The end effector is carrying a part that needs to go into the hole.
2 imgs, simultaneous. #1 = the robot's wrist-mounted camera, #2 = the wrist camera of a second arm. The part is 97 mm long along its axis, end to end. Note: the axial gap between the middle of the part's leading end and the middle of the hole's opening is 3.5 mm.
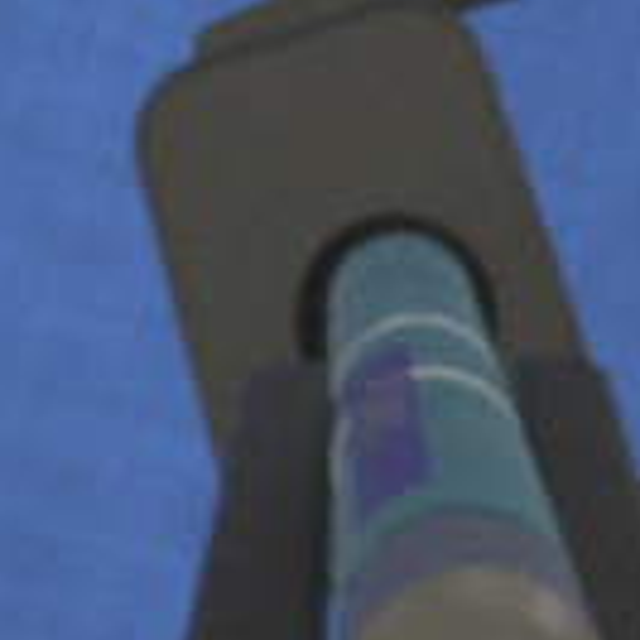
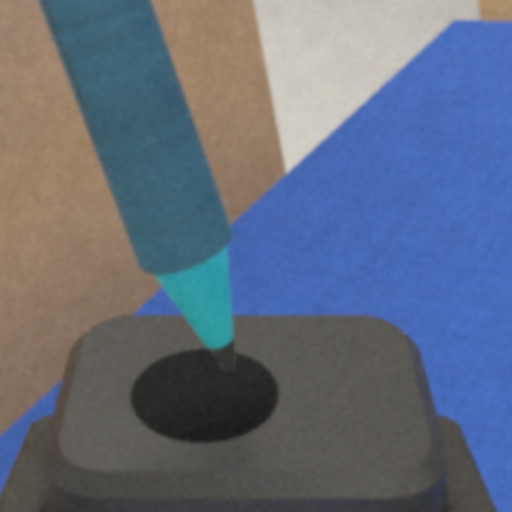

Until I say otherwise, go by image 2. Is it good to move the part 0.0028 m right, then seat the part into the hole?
No. That move goes the wrong way. Tilt the part's back end 18° right and 4° to the near side, pivoting on its leading end. Shift the part 0.0028 m left. Then push it straight in.
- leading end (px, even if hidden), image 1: (393, 272)
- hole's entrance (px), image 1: (396, 317)
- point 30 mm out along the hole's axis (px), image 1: (389, 257)
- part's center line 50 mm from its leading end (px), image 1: (422, 422)
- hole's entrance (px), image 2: (204, 392)
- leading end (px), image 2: (230, 369)
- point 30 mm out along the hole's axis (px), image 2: (201, 142)
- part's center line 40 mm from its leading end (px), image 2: (106, 31)
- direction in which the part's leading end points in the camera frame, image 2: [0.31, 0.92, 0.23]
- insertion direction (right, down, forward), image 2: [0.00, 0.96, 0.30]
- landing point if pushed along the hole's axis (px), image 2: (230, 397)
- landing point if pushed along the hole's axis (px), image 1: (394, 279)

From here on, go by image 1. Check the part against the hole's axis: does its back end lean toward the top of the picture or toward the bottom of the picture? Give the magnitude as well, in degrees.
down, 18°

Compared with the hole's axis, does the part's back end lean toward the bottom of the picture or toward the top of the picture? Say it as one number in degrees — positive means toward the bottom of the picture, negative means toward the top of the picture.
18

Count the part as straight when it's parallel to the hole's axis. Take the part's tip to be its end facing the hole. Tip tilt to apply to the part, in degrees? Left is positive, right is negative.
-3°

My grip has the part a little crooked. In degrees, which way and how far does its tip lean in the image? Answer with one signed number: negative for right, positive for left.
3°
